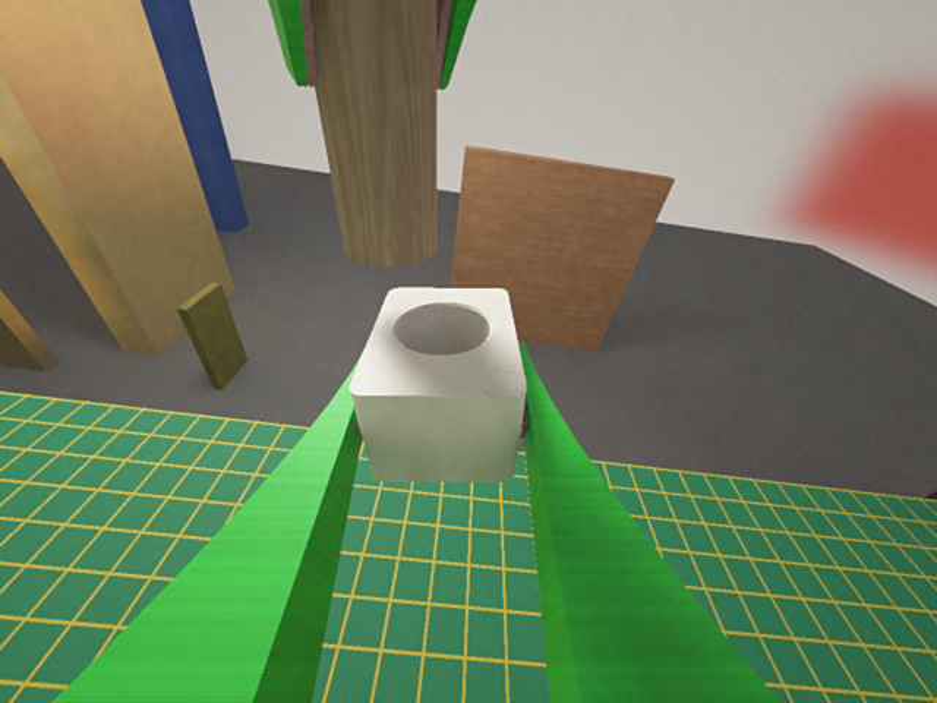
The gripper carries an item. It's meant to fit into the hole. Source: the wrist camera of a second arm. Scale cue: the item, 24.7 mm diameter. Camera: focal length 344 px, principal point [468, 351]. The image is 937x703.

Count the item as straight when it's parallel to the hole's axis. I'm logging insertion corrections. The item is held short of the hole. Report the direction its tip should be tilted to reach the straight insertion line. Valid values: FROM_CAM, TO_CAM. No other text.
TO_CAM
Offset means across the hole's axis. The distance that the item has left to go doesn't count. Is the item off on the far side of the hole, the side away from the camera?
Yes
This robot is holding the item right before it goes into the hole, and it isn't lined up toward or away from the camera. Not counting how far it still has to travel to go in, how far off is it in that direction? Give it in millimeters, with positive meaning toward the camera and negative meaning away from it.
-16 mm
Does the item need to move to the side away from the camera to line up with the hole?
No
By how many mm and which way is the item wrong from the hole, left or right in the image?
12 mm left
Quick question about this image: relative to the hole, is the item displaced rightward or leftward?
It's displaced leftward.
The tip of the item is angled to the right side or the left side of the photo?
It is angled to the left side.
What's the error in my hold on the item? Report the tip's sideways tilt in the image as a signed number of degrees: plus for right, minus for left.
-2°
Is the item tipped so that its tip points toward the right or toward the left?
Its tip points toward the left.
